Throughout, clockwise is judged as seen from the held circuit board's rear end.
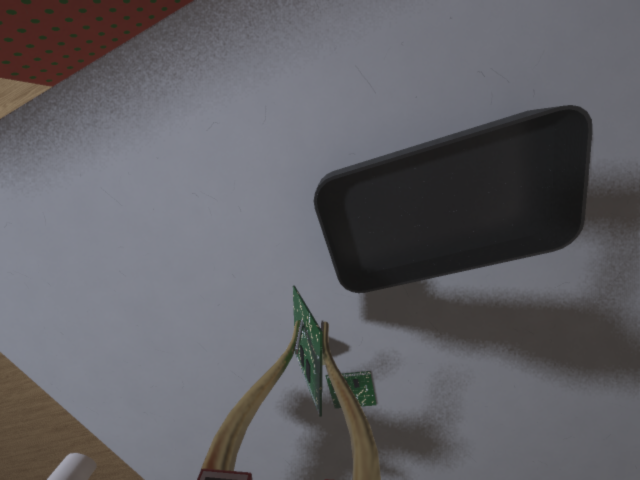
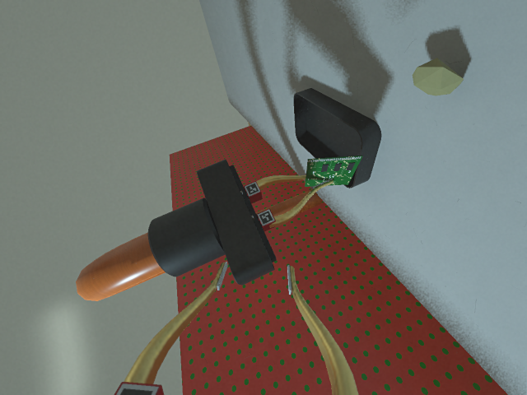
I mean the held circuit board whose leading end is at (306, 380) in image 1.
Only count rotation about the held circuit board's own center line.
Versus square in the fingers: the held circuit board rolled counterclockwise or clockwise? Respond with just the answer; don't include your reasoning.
counterclockwise
